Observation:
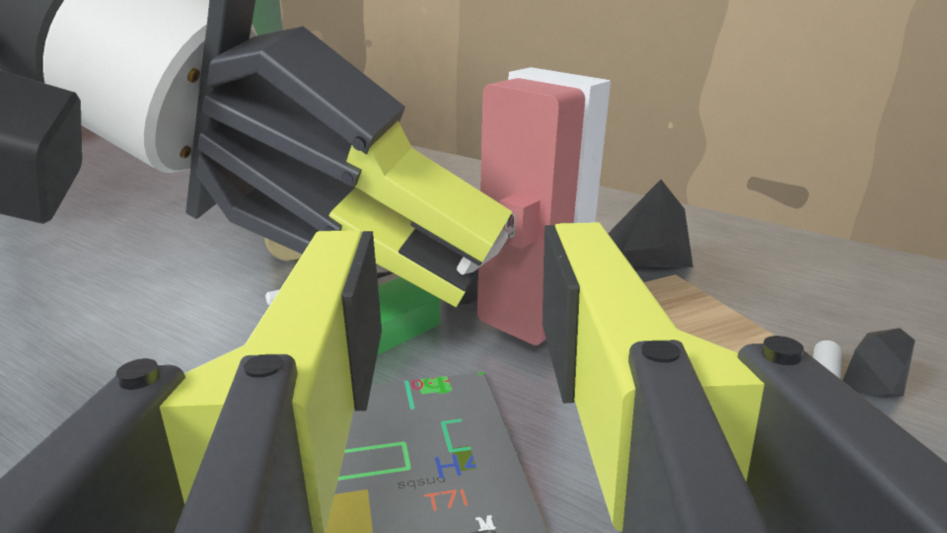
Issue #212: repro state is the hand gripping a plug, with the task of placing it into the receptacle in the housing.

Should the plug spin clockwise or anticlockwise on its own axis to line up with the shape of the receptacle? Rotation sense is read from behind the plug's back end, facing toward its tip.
Anticlockwise
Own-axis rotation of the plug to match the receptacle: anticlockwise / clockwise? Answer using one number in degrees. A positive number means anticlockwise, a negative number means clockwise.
28
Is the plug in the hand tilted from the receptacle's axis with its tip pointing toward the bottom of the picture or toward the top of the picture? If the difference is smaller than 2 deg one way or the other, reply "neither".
Up
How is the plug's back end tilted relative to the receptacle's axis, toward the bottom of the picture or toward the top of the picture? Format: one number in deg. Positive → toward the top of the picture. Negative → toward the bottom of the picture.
-6
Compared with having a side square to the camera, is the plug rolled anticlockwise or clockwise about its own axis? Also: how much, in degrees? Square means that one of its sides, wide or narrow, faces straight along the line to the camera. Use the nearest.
Anticlockwise, 18 deg
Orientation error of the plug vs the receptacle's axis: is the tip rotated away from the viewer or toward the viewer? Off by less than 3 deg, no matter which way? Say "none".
Away
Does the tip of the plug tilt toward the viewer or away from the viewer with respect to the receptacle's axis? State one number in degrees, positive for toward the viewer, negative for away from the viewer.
-4
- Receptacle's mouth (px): (510, 224)
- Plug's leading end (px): (508, 234)
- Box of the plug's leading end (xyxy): [502, 226, 513, 242]
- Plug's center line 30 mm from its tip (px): (464, 264)
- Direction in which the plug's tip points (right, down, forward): [0.55, -0.40, 0.73]
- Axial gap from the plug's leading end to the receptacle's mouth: 4 mm
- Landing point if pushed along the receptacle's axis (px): (513, 231)
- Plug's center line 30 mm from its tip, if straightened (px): (457, 259)
